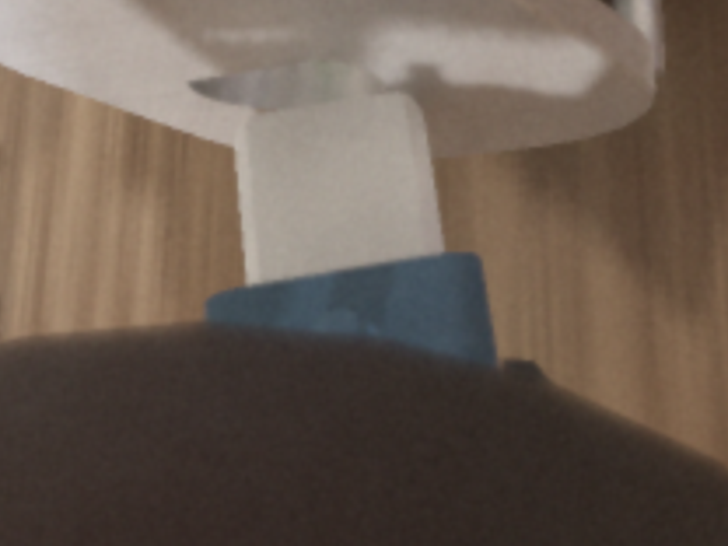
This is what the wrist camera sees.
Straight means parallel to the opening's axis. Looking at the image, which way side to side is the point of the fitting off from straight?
Left
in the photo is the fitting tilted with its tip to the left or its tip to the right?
left
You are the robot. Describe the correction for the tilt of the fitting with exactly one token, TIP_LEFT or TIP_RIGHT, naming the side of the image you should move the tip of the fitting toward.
TIP_RIGHT
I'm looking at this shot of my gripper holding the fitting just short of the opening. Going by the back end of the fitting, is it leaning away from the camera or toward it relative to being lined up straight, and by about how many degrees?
Toward the camera, 6°
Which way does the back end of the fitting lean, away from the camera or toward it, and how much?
Toward the camera, 6 degrees.
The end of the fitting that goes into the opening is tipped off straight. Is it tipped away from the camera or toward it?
away
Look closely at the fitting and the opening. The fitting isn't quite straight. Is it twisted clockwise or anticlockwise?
clockwise
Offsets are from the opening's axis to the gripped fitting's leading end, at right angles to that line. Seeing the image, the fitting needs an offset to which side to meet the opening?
The left
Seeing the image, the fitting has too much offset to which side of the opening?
The right
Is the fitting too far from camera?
Yes
